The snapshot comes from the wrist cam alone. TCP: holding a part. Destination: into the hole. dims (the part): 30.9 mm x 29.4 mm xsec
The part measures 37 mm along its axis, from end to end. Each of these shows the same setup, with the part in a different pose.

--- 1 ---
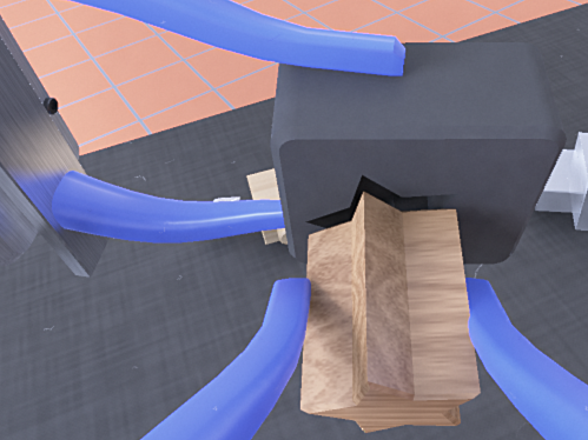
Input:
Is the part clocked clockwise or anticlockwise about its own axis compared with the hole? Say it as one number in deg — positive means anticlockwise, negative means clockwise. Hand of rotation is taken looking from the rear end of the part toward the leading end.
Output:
0

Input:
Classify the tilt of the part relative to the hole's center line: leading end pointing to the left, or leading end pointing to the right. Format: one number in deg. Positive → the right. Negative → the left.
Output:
0

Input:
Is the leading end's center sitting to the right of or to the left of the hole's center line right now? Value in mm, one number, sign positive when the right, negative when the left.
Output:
0.0

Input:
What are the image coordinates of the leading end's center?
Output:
(385, 232)

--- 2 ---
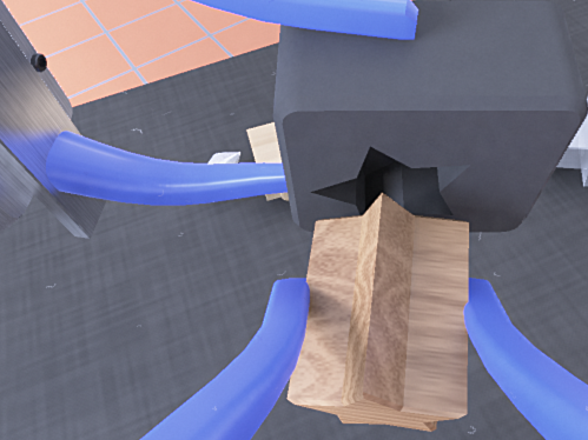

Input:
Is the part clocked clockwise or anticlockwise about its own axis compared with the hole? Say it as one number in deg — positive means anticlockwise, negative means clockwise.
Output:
-7

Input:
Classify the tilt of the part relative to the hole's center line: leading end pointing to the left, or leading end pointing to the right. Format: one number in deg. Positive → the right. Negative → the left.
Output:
7

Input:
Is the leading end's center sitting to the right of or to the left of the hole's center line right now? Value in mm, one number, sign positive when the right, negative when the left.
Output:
-0.4

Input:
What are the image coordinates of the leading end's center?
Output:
(393, 230)

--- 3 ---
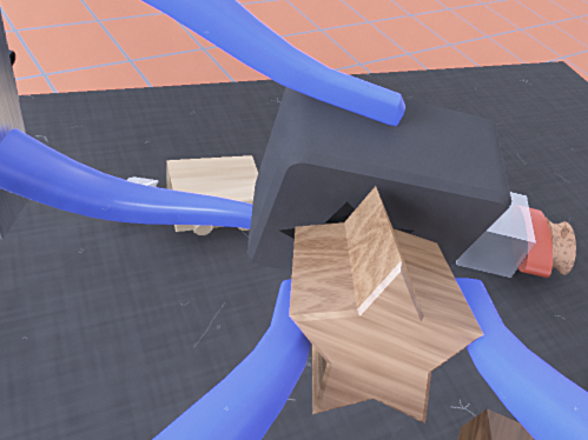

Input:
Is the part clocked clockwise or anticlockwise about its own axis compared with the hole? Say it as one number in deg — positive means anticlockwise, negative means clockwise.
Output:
-9

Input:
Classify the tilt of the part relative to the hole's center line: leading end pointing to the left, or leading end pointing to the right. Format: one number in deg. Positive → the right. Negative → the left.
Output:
-4

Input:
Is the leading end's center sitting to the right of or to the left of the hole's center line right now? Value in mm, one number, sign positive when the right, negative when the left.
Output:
3.8

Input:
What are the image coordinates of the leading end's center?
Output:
(363, 254)

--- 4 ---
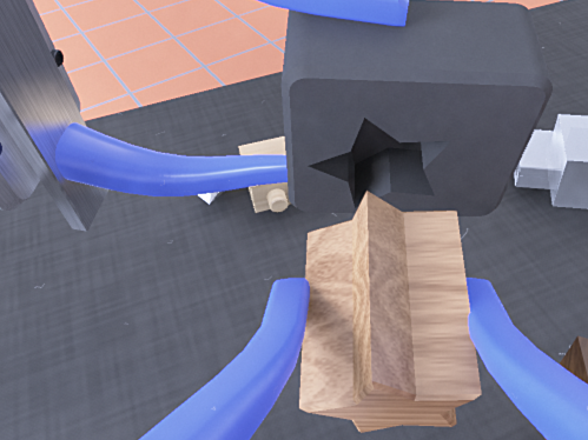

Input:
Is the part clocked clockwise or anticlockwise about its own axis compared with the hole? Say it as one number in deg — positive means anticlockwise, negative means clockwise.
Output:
0

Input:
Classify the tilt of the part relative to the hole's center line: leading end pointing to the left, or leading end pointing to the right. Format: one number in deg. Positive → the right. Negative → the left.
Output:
0

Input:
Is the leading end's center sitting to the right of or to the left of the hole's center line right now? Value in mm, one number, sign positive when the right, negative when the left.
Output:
-0.1

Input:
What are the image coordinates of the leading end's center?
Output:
(385, 232)

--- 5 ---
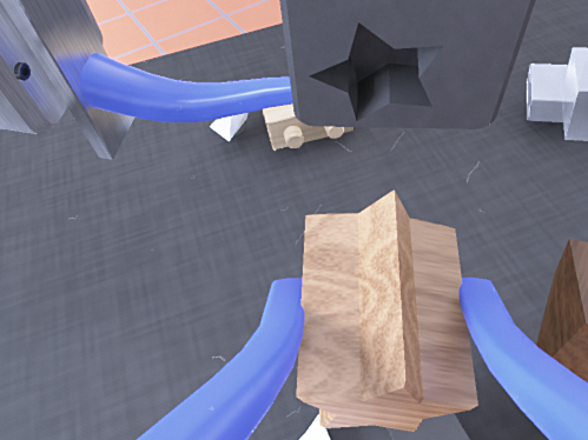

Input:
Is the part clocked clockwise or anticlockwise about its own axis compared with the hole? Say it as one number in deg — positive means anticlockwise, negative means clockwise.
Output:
-27

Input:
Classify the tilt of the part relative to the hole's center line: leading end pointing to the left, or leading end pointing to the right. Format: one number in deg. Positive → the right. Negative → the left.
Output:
-2

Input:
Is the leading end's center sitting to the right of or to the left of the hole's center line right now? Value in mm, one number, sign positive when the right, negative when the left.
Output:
-0.8

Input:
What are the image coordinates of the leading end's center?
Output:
(376, 232)

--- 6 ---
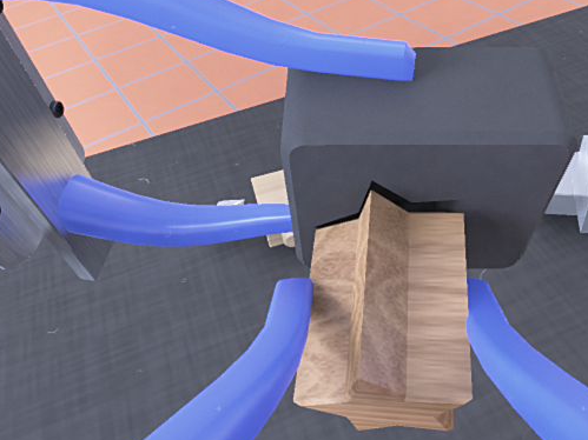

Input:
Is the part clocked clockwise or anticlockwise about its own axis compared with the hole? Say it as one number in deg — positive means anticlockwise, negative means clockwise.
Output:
0

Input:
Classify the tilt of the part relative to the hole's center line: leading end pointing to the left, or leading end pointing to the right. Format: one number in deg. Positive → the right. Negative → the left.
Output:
4

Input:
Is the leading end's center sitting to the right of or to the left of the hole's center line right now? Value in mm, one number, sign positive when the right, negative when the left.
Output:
-0.3

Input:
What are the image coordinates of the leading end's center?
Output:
(392, 232)

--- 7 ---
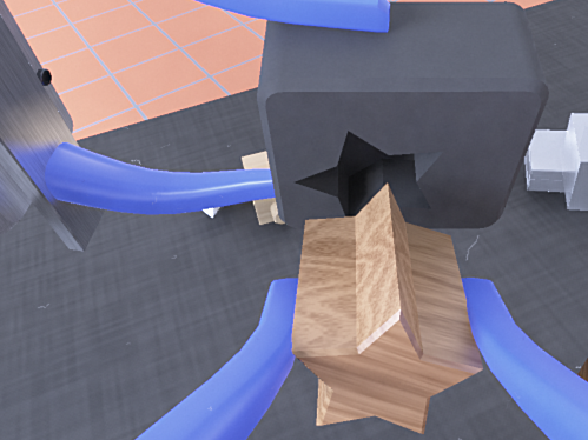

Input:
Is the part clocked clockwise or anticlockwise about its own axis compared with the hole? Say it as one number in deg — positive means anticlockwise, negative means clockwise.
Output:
-25

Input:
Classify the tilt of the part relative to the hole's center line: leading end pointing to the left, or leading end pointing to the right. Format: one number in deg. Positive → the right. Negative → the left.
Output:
-1

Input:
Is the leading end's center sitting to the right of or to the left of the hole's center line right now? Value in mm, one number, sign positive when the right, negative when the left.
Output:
0.0

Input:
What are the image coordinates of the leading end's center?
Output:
(374, 244)

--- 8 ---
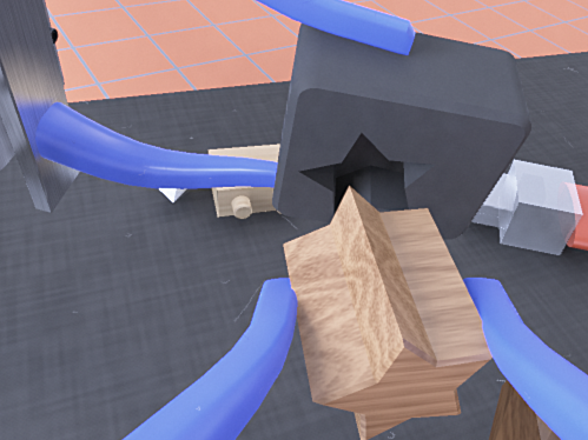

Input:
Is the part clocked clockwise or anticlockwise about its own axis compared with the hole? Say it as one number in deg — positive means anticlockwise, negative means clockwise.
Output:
0

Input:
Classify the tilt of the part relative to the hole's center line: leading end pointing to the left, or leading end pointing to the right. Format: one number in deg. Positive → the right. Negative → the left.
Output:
-14

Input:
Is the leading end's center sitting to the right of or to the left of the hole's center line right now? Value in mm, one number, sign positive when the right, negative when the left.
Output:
-2.0

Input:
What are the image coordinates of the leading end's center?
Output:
(357, 239)
